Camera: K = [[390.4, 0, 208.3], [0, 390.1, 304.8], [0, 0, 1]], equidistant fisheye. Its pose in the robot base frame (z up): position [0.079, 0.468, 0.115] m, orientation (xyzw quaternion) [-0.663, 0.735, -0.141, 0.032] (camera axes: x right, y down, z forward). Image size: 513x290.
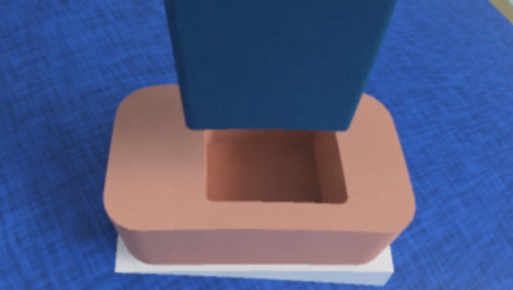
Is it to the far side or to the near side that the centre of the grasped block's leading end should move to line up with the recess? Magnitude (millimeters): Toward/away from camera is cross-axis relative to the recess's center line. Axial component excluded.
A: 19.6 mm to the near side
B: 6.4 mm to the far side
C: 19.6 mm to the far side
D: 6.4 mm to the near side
D

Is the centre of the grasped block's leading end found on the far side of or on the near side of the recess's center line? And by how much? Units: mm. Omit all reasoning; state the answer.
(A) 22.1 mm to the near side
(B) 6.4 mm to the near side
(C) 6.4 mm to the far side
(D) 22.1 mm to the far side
C

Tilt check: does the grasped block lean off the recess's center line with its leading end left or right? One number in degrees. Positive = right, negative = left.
1

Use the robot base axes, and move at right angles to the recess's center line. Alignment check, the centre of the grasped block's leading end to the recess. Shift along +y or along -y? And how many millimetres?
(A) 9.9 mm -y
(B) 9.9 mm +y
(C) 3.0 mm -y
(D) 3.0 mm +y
C

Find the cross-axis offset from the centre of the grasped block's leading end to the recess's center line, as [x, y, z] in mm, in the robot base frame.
[-7.7, -3.0, 0.6]

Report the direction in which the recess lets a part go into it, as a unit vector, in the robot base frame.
[-0.02, -0.16, -0.99]

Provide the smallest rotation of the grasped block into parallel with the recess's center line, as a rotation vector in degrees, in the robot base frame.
[2, 2, 0]

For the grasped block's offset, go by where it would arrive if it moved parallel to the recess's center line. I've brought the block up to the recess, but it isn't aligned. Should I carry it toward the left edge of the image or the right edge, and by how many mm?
The right edge, 5.3 mm

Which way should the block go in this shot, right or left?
It should go right.

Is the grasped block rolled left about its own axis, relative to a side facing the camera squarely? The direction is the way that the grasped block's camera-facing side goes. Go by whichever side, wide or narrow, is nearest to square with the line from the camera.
No

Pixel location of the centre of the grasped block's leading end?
(263, 73)

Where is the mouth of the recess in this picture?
(273, 143)

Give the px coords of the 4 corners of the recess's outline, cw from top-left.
(204, 96), (328, 100), (349, 204), (204, 201)

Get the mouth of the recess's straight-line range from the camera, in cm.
11.2 cm

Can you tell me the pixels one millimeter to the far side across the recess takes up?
2.7

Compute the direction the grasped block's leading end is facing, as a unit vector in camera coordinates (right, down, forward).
[0.06, 0.22, 0.97]

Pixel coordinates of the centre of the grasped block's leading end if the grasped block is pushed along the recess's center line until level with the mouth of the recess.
(257, 124)
